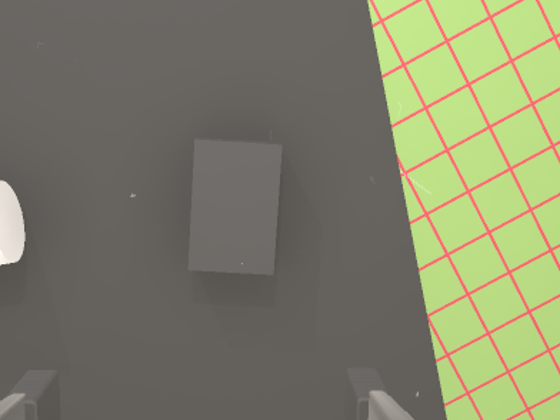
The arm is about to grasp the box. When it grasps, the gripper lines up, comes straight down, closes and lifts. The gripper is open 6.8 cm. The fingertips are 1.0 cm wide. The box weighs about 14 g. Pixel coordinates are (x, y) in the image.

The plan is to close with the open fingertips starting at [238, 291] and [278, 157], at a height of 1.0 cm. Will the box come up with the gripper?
No.
